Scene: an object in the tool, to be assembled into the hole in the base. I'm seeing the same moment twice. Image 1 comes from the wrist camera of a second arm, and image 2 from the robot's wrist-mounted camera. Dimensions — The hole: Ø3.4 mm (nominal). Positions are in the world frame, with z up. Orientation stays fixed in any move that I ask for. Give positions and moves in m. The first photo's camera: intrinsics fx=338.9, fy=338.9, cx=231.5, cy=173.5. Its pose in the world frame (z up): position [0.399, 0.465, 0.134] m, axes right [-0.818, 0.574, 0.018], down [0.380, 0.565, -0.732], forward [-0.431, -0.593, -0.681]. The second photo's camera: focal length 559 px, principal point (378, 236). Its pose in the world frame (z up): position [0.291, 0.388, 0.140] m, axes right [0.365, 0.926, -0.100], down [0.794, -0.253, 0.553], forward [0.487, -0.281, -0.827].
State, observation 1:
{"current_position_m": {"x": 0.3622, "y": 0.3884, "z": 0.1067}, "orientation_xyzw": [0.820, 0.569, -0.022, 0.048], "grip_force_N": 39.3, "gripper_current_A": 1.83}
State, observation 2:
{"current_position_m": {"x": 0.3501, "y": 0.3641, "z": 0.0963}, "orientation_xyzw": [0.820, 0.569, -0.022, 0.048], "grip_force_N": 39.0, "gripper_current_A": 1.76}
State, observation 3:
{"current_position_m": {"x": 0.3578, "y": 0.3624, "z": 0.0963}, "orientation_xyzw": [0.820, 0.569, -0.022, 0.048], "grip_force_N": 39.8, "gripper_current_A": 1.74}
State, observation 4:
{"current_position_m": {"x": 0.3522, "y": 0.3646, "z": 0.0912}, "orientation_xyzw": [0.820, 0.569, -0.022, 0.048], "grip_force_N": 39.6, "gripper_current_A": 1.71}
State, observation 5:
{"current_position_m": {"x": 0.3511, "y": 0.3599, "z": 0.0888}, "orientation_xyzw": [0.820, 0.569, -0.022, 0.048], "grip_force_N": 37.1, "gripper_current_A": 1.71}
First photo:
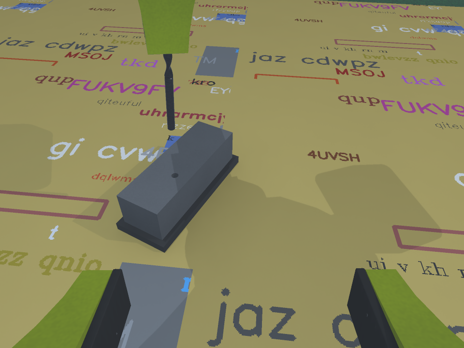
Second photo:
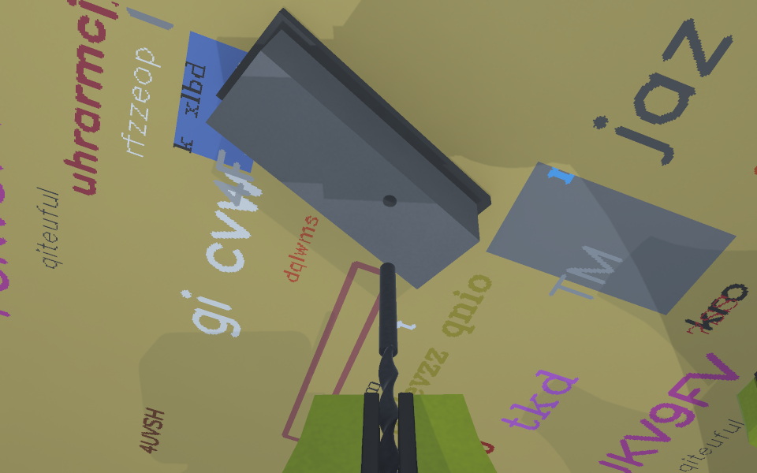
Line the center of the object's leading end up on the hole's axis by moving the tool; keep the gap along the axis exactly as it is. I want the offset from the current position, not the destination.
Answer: {"x": 0.0003, "y": -0.0022, "z": 0.0000}
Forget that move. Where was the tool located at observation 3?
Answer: {"x": 0.3578, "y": 0.3624, "z": 0.0963}
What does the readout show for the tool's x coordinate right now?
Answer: 0.3511
